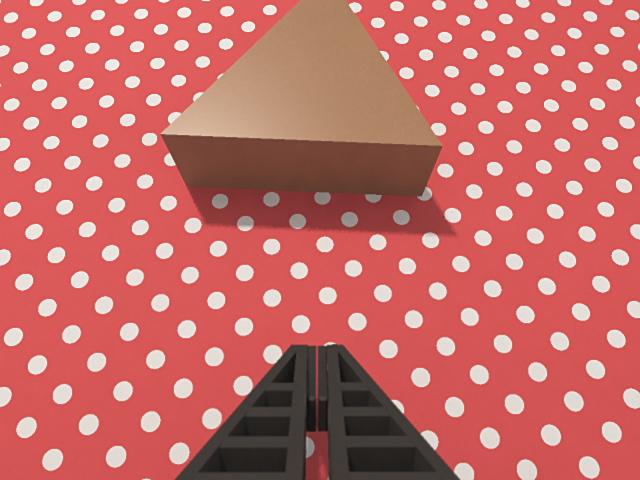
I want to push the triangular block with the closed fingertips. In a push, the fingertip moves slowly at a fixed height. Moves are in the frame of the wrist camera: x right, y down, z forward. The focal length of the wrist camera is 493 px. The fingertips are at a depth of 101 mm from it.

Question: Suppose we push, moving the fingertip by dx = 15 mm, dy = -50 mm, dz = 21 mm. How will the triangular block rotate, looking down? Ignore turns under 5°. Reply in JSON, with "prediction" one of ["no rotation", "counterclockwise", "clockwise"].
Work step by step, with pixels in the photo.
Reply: The push goes from [317, 359] to [377, 136].
In the photo, it goes mostly up.
The center of mass is at [311, 110]. Projected to the push's height, it's at [311, 104].
The push's line passes right of the center of mass.
Pushing up, right of the center of mass, turns it counterclockwise.
Answer: {"prediction": "counterclockwise"}

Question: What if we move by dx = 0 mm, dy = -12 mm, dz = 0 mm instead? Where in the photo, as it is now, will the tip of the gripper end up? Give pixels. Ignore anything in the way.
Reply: [317, 300]
